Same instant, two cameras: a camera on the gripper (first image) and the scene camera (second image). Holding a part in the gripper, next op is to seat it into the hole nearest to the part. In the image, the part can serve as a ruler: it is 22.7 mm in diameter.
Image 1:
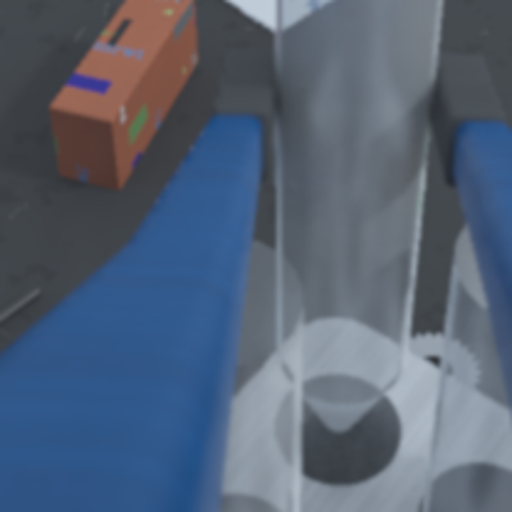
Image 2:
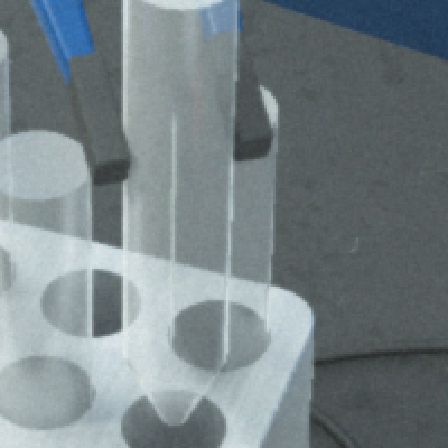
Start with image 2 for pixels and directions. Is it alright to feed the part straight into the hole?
Yes. It's lined up and straight, so slide it straight in.

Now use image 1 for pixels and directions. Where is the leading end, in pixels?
[338, 417]

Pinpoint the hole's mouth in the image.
[337, 427]

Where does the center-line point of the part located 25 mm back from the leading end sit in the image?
[342, 331]

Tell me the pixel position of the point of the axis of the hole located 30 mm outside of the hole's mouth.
[342, 325]

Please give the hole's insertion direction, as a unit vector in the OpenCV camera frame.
[0.01, 0.79, 0.61]

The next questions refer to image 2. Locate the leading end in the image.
[173, 416]

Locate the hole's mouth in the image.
[173, 427]

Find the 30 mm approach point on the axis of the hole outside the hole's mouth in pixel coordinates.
[175, 329]

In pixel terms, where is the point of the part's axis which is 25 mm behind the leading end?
[175, 335]

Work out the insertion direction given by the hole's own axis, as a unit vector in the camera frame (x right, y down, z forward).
[0.03, 0.78, 0.63]

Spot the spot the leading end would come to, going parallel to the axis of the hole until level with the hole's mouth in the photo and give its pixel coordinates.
[173, 426]

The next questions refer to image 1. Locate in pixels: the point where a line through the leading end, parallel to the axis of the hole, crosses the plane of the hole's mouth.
[338, 428]
